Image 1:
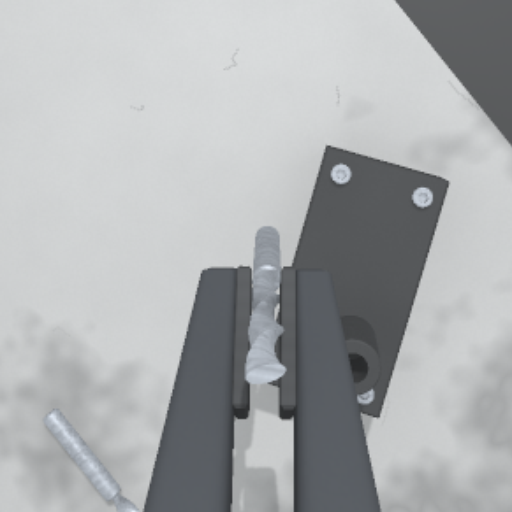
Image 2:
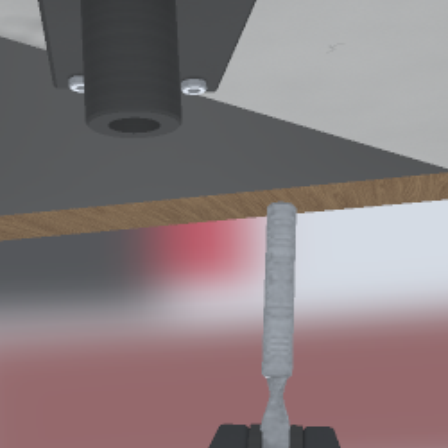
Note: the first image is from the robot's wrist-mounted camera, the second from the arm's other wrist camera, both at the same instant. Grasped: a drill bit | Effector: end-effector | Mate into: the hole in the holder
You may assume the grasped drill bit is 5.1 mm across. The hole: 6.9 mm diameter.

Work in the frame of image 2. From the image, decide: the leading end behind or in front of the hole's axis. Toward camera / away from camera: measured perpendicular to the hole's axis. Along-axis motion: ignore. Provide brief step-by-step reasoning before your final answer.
Image 2: leading end at (281, 205), hole at (134, 125)
Image 1: leading end at (267, 236), hole at (352, 368)
Let g be the gap along the axis, d the offset away from image 2's camera, and s the offset to the right in image 2
s ≈ 21.5 mm
In image 2 it looks 13.8 mm out along the axis: 0.96 g + 0.29 d - 0.03 s = 13.8
In image 1 it looks -27.7 mm out along the axis: 0.33 g - 0.93 d - 0.17 s = -27.7
Solving: g = 6.5 mm, d = 28.2 mm
Answer: behind
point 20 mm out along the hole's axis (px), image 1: (355, 403)
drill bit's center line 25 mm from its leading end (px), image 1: (267, 272)
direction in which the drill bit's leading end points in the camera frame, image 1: [0.01, -0.14, 0.99]
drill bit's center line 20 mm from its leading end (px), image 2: (278, 319)
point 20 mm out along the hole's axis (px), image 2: (141, 273)
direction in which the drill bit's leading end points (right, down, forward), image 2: [0.02, -0.98, 0.19]
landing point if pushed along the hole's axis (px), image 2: (279, 168)
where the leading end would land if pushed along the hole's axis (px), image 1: (270, 232)
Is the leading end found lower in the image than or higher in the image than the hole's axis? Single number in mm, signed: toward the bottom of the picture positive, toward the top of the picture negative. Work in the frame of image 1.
-30.2
